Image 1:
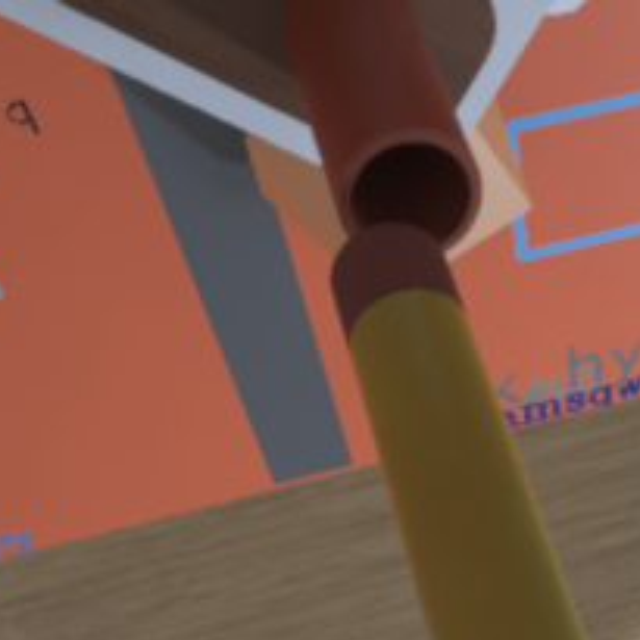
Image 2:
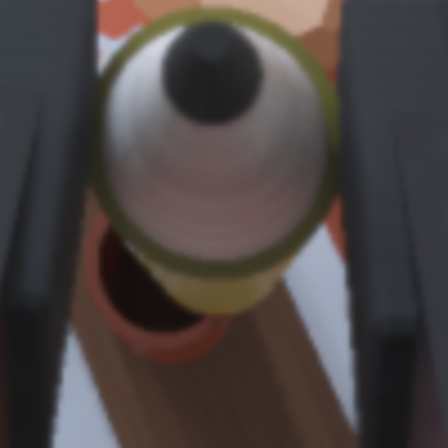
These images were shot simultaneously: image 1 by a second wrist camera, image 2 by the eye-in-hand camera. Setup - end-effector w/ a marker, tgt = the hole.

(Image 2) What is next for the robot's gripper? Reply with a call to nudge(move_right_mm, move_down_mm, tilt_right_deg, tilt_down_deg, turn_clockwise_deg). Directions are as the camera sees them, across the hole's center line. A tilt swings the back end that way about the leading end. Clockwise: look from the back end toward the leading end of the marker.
nudge(-7.0, 1.2, 0, -2, 0)
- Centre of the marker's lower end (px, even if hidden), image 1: (388, 273)
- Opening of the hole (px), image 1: (411, 200)
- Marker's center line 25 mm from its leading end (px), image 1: (428, 395)
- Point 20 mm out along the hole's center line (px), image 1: (446, 296)
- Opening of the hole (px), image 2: (162, 262)
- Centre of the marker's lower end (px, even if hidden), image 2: (217, 245)
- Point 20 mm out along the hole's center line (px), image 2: (158, 247)
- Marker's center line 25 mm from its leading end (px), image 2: (216, 232)
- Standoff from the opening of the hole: 8.0 mm
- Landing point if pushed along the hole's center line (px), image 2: (217, 252)
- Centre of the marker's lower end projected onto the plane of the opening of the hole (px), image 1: (376, 236)
